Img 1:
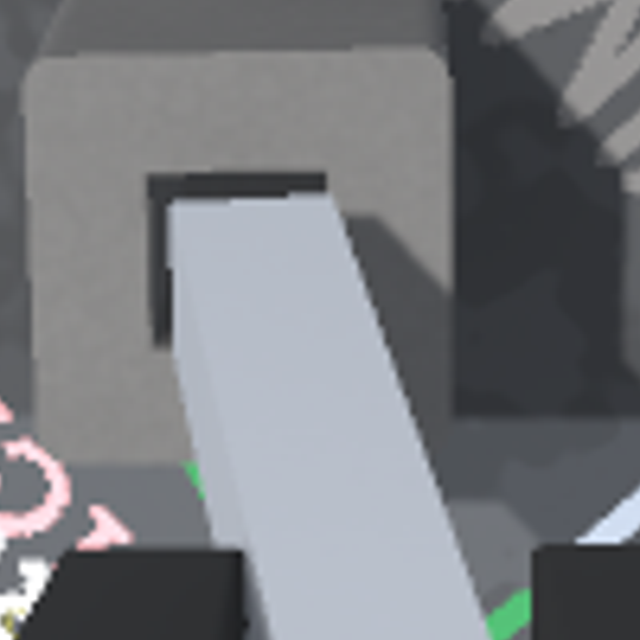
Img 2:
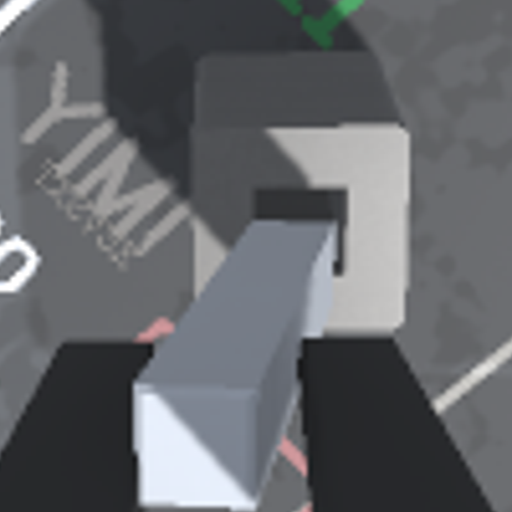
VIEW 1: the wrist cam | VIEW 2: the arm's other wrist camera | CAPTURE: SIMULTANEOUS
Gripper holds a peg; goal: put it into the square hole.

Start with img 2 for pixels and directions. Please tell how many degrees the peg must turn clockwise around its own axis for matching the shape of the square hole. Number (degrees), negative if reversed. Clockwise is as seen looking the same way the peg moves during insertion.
0
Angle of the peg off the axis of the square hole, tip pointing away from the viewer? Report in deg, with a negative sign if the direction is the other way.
+8
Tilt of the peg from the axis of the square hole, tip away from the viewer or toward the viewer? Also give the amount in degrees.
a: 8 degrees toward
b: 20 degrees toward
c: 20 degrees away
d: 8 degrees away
d
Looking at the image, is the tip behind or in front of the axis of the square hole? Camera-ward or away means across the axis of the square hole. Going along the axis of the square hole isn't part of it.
behind
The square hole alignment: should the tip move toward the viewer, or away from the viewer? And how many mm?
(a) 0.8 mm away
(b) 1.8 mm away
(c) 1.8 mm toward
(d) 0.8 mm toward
d
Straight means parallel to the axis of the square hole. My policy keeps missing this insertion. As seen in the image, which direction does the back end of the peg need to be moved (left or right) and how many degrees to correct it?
Right, 6 degrees
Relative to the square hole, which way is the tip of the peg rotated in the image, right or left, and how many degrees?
Right, 6 degrees
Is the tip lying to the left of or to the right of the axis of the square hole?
left
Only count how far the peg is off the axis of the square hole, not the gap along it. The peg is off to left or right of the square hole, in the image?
Left
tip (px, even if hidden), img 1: (250, 271)
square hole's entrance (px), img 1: (238, 261)
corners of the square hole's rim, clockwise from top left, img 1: (147, 175), (326, 172), (328, 345), (152, 348)
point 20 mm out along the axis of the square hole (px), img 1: (221, 369)
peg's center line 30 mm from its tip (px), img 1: (328, 544)
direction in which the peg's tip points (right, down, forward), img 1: [-0.04, -0.44, 0.90]
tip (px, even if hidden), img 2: (293, 260)
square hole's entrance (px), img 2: (299, 231)
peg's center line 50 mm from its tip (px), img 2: (222, 394)
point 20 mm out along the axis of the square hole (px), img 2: (309, 299)
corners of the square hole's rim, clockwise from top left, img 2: (254, 189), (345, 187), (344, 273), (254, 274)
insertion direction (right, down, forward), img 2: [0.09, -0.36, 0.93]
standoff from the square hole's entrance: 6.1 mm
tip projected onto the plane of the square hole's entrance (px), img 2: (291, 241)
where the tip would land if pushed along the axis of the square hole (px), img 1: (255, 241)
